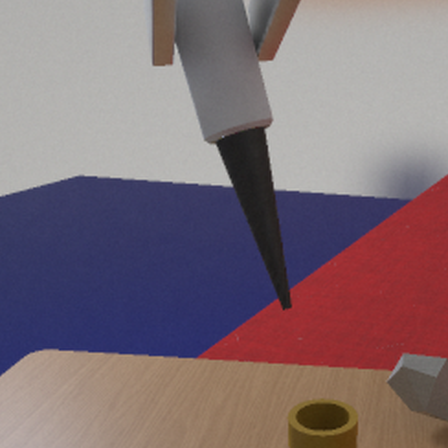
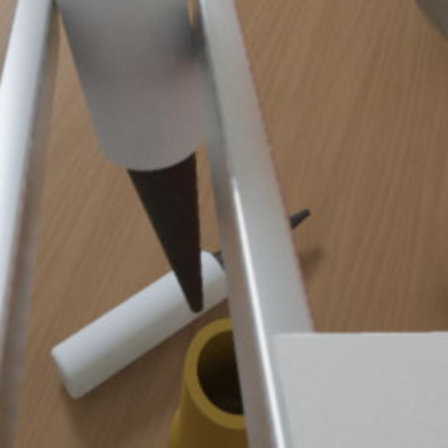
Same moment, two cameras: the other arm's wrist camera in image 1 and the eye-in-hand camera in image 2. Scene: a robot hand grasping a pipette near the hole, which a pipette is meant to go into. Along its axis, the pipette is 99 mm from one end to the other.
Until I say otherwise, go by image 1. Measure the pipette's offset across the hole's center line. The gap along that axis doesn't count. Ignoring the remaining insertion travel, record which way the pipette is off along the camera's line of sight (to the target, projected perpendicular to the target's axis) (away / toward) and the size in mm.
Toward, 2.4 mm
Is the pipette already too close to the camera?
Yes
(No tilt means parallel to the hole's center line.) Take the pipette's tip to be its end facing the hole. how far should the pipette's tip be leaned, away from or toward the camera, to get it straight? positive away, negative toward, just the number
+11°
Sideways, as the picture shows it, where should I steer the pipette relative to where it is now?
Further right
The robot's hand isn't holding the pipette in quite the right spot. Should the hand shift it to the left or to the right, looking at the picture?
It should shift it to the right.
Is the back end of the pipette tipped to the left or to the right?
left
